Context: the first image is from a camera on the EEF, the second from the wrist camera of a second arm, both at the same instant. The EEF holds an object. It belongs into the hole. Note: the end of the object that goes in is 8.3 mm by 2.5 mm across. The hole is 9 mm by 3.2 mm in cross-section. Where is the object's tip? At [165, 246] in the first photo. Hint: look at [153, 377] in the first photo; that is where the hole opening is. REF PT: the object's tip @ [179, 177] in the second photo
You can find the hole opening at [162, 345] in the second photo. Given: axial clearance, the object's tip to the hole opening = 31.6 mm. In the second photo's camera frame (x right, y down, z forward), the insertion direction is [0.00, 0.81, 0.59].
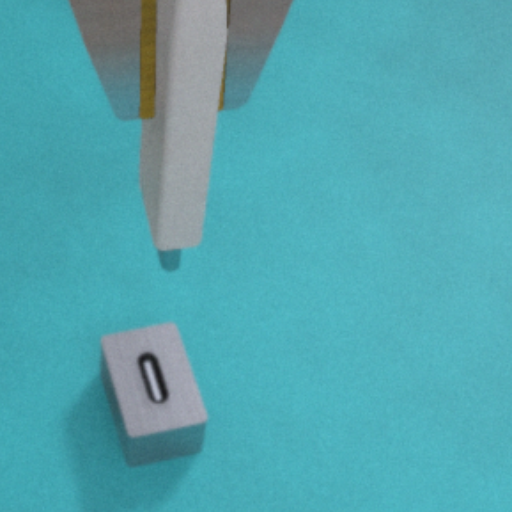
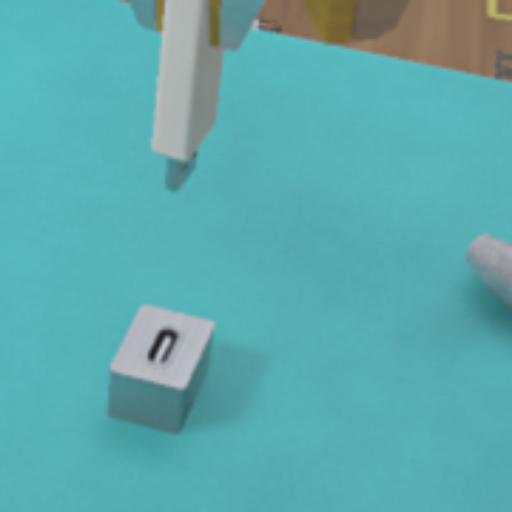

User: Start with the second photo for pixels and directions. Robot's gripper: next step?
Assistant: Turn the object 5 deg anticlockwise, as seen from its rear end. Then slide it straight in.
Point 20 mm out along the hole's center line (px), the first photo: [160, 299]
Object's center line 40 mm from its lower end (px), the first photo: [187, 7]
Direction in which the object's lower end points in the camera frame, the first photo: [-0.01, 0.64, 0.77]
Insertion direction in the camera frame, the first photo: [-0.01, 0.64, 0.77]
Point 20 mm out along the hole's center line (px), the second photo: [173, 241]
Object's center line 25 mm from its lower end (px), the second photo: [195, 30]
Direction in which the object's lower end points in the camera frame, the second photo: [0.00, 0.81, 0.59]
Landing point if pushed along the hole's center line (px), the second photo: [162, 345]
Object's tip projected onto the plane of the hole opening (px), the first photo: [153, 378]
